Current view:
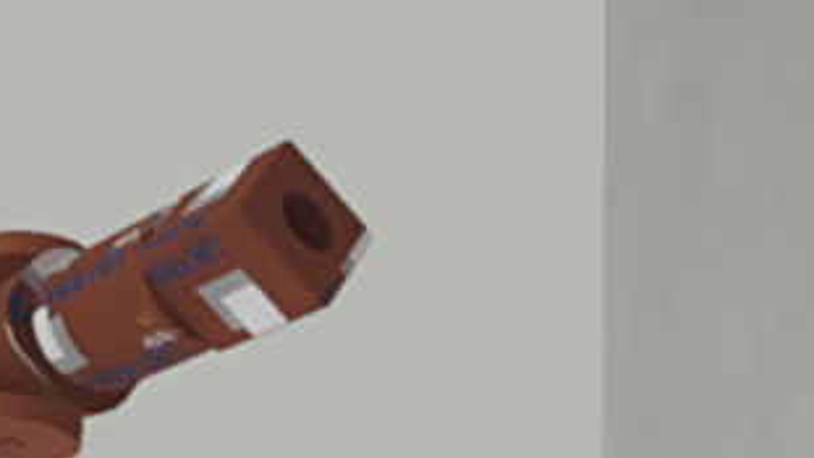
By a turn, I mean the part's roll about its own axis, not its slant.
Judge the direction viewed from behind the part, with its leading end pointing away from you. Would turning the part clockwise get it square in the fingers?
Yes
